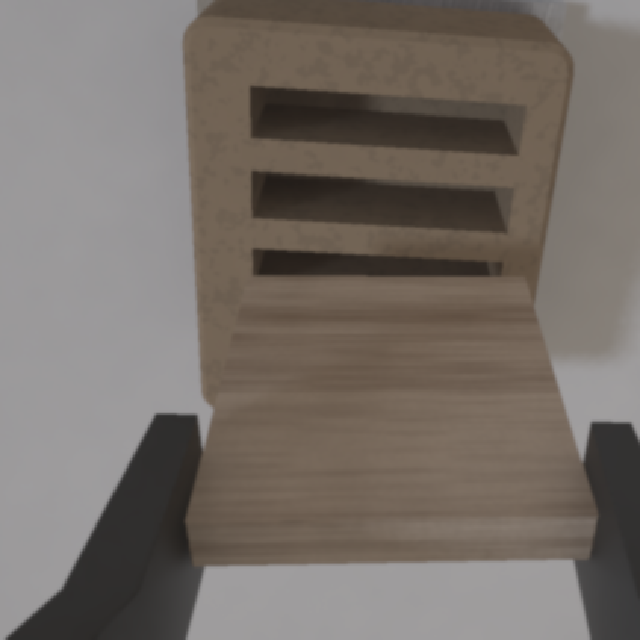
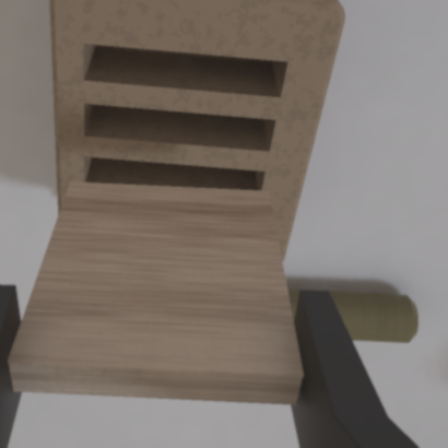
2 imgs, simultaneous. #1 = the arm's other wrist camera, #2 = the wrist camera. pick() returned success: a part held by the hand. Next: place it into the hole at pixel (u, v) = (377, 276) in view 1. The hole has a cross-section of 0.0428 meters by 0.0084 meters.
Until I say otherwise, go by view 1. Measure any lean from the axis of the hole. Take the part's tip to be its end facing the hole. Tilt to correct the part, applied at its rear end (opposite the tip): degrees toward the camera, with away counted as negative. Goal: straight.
2°
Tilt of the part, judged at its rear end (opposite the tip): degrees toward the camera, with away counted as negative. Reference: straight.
-2°
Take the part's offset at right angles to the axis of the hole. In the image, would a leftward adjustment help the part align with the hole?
Yes
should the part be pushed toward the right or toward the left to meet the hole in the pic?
toward the left
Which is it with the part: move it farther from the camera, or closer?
Move it farther from the camera, 7 mm.
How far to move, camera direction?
7 mm away from the camera.
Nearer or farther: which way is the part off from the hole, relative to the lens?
Nearer
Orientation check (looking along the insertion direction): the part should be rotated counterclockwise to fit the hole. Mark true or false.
False
